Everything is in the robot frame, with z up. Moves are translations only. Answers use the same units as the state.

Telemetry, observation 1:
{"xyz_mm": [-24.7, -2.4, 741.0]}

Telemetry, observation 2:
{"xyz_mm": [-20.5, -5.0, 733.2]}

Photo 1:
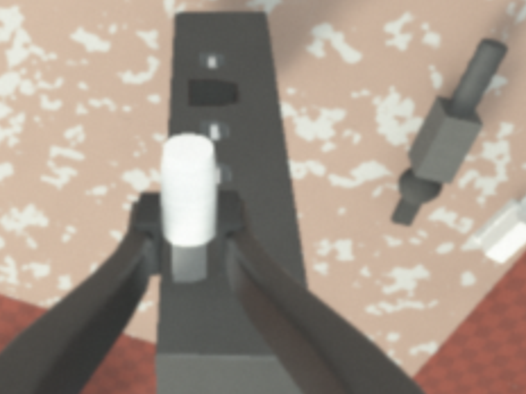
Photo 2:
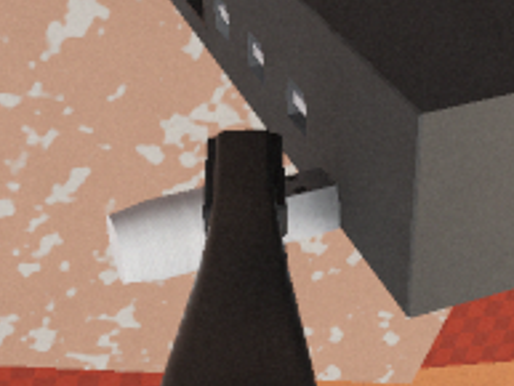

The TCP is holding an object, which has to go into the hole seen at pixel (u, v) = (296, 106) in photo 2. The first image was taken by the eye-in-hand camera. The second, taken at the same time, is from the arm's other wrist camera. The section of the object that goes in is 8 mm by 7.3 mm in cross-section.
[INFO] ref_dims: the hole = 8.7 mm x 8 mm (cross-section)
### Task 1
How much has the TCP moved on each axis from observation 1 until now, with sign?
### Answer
[4.2, -2.6, -7.8]
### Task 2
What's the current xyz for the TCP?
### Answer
[-20.5, -5.0, 733.2]
